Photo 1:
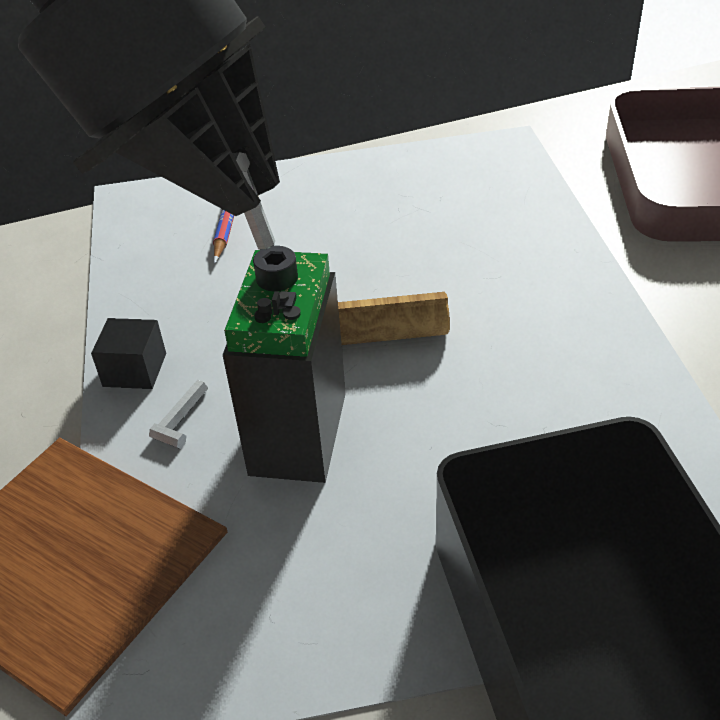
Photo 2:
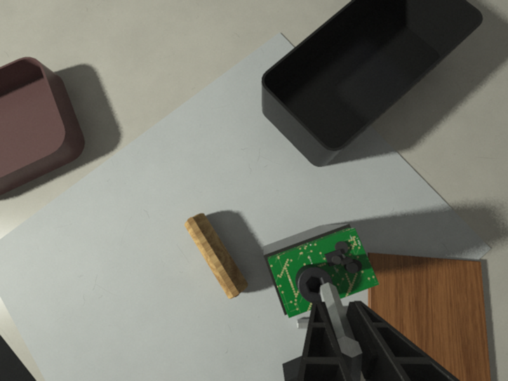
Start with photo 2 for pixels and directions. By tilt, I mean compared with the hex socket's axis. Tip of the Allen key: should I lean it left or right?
Left.
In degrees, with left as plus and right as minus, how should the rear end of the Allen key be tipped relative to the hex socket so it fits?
-6°
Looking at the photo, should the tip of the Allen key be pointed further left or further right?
It should be pointed further left.
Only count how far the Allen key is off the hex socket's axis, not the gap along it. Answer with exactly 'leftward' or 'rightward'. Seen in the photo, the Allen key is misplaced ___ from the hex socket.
rightward
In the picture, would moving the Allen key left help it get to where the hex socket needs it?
Yes
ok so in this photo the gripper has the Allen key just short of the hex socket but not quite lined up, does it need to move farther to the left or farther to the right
farther to the left
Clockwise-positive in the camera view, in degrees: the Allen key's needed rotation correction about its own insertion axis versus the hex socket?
-20°
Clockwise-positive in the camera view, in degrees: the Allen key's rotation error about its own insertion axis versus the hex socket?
20°
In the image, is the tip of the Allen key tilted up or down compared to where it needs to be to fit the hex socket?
up
